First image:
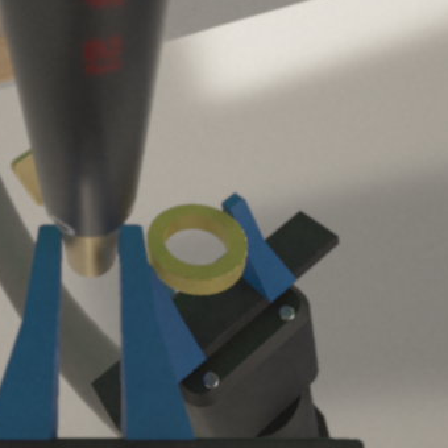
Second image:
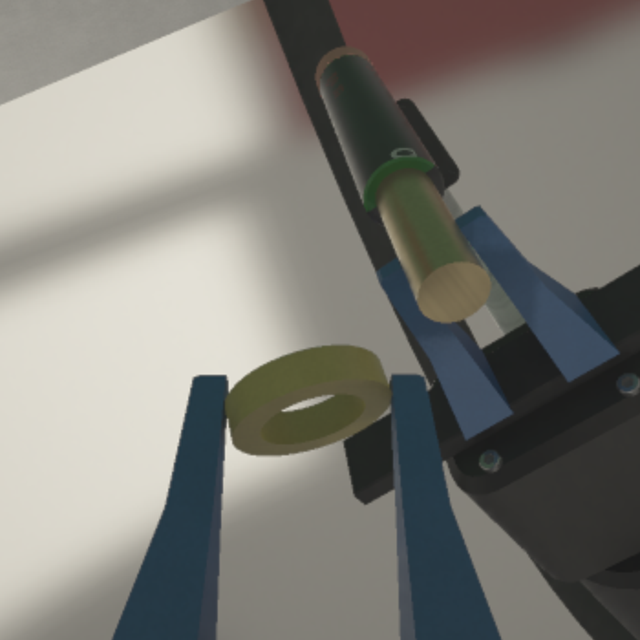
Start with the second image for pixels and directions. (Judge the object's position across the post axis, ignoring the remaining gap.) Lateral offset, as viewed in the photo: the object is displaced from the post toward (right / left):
Left
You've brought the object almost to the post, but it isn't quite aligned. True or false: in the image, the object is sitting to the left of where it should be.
True
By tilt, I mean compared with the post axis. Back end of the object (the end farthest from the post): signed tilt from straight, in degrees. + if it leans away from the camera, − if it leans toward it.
21°
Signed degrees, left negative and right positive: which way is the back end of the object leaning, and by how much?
+3°
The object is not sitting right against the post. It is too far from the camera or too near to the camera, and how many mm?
Too far from the camera, by 4 mm.
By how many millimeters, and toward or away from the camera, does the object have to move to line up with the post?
4 mm toward the camera.
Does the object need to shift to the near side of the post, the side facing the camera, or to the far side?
near
